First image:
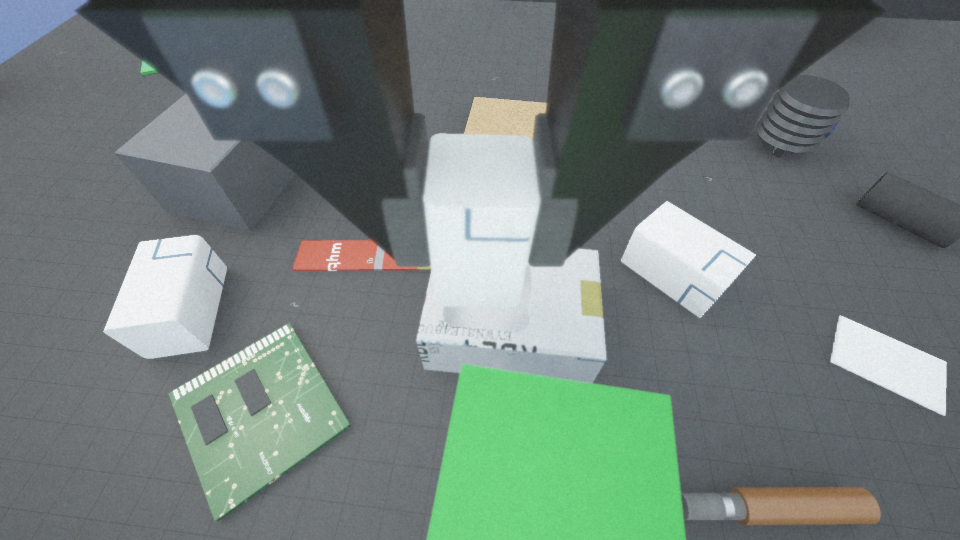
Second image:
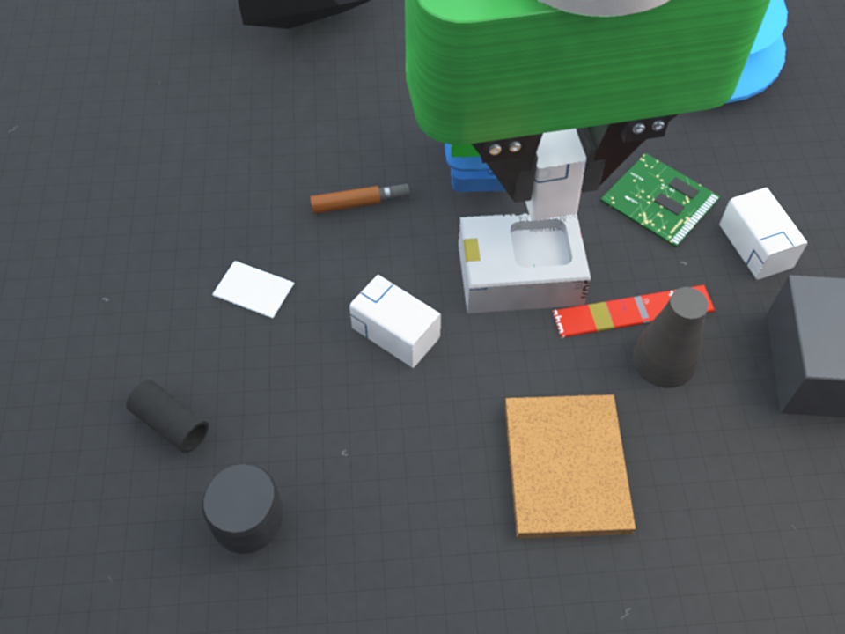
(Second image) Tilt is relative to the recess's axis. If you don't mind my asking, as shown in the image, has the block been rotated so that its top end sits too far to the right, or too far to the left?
Its top end sits 1.9° too far to the left.
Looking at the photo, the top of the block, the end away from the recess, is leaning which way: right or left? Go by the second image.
left
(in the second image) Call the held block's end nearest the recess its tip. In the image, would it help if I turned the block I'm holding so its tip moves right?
No
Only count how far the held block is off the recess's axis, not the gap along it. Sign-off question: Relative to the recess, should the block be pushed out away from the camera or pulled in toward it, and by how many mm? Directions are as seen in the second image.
In toward the camera, 9 mm
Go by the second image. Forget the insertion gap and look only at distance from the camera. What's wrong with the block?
Too far from the camera.
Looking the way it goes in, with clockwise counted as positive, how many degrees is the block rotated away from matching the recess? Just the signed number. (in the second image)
-6.1
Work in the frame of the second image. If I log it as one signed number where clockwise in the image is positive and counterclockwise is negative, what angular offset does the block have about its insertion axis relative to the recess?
-6.1°
